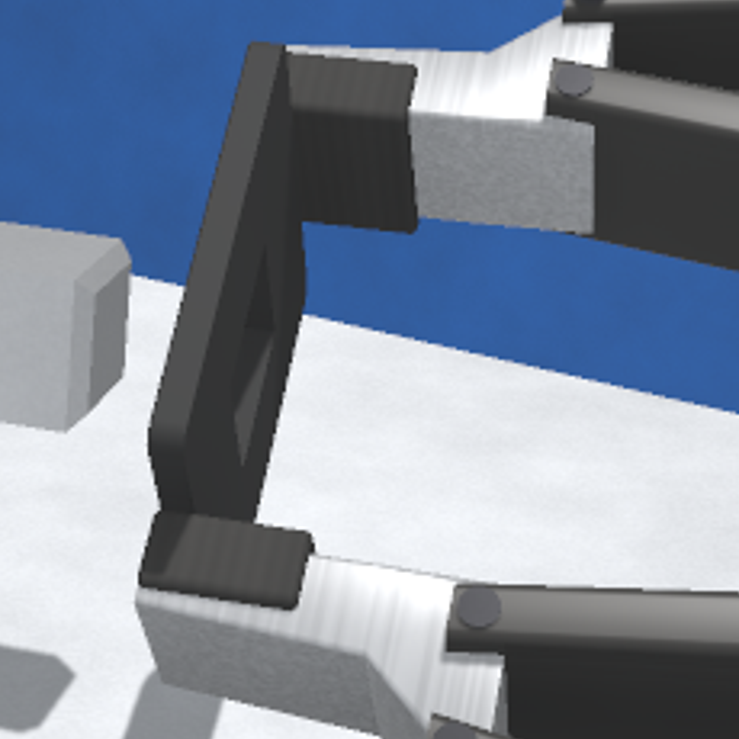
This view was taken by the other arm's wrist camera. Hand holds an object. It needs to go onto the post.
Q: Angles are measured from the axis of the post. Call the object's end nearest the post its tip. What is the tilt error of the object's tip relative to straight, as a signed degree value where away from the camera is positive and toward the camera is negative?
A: -2°
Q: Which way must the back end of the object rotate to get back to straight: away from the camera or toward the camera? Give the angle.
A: Toward the camera, 2°
